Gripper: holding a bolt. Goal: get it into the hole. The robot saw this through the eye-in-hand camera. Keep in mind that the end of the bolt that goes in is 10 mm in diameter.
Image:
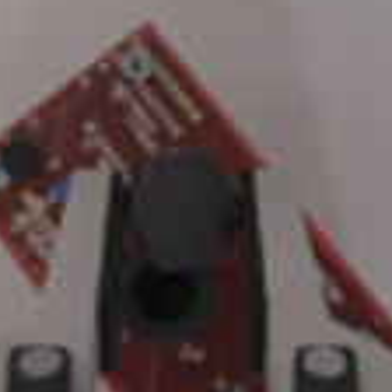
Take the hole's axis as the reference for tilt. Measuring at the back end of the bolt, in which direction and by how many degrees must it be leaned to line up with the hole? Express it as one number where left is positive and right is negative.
+12°

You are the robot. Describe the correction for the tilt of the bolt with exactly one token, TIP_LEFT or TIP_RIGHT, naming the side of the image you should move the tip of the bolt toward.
TIP_RIGHT

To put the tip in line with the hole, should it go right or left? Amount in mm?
right, 0.4 mm

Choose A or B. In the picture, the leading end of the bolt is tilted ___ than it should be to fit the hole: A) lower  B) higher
B

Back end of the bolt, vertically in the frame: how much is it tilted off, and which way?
16°, down

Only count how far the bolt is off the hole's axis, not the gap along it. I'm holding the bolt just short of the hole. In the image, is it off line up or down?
up

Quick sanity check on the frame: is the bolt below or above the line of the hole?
Above
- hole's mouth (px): (163, 289)
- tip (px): (157, 181)
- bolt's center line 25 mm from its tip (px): (181, 207)
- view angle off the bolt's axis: 12°
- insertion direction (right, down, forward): [0.05, 0.29, 0.95]
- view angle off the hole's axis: 4°

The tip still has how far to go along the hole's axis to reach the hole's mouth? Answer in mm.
Hard to tell from nearly end-on: roughly 0 to 18 mm. A side view would help.
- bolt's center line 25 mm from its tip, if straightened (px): (145, 157)
